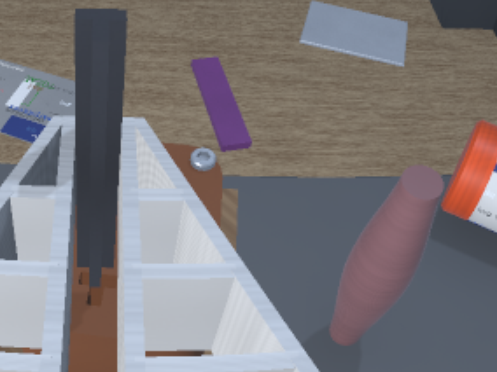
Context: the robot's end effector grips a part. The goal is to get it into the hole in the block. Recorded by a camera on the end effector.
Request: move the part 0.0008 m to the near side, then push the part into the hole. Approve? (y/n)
No. That move goes the wrong way. Twist the part 8.1° clockwise, as seen from its rear end. Move the part 0.0008 m to the far side. Then push it straight in.
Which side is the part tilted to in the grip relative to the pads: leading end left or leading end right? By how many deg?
0.0°
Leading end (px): (95, 272)
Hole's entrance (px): (96, 289)
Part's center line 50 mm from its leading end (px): (98, 112)
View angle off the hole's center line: 29.9°
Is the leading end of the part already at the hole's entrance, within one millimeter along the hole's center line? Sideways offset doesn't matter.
No
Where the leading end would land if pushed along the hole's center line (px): (96, 292)
